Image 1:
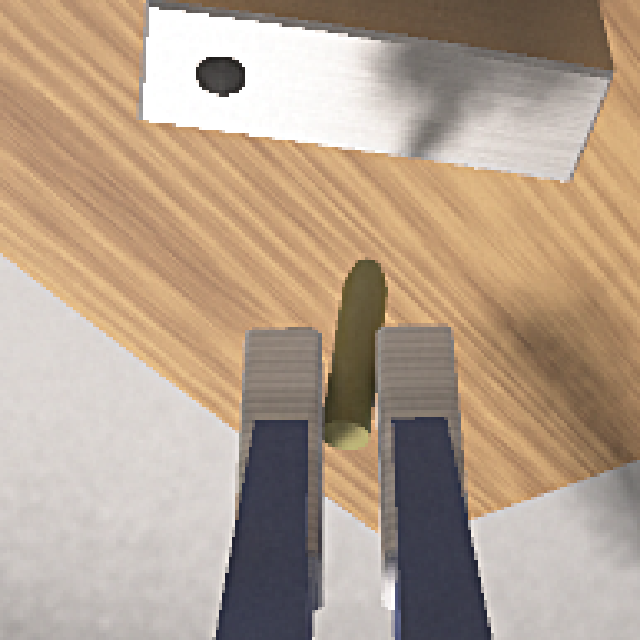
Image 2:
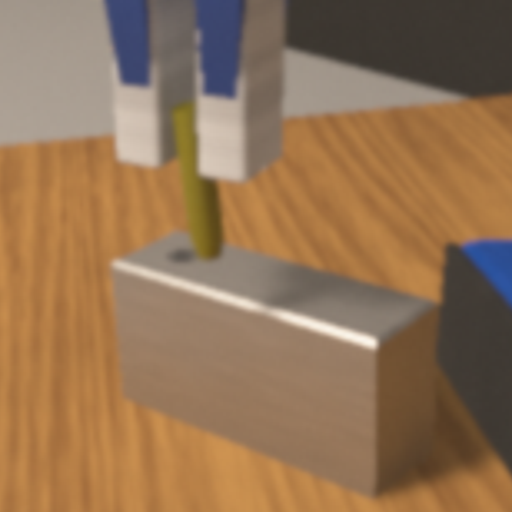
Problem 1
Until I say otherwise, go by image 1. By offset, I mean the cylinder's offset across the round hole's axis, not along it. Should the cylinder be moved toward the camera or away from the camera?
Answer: toward the camera
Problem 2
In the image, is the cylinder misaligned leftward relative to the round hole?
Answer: No
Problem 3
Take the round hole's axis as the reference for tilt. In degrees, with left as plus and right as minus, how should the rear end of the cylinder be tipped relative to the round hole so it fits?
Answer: -5°
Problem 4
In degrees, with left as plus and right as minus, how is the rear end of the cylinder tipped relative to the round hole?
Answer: +5°
